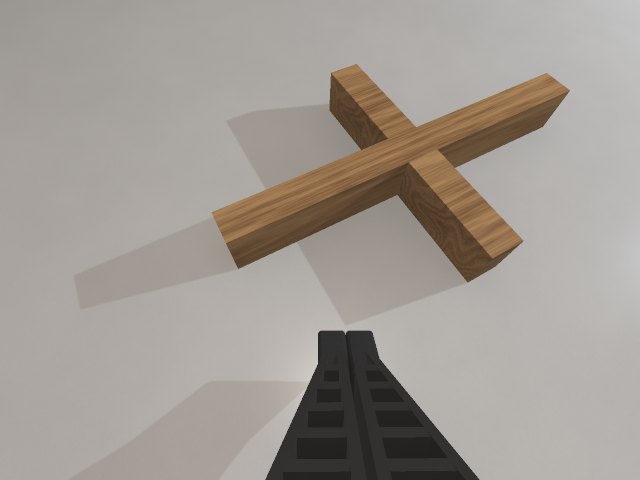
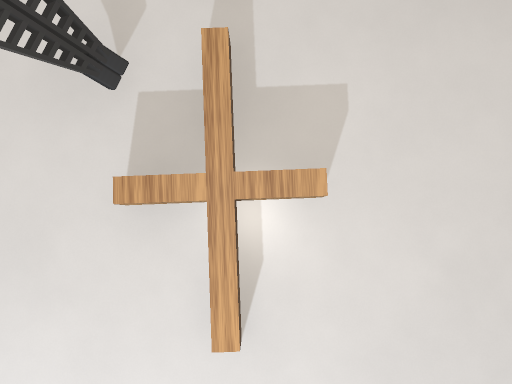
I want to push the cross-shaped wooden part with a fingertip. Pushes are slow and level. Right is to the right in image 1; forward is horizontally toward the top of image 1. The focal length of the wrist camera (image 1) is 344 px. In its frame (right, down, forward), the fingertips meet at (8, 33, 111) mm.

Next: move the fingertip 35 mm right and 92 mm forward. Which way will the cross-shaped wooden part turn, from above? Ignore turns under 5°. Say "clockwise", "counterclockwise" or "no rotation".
no rotation

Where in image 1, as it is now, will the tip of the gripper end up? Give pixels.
(414, 137)

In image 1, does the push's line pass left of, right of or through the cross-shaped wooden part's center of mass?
Through it

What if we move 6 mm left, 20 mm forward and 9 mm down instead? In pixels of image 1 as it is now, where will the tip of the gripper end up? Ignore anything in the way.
(324, 295)
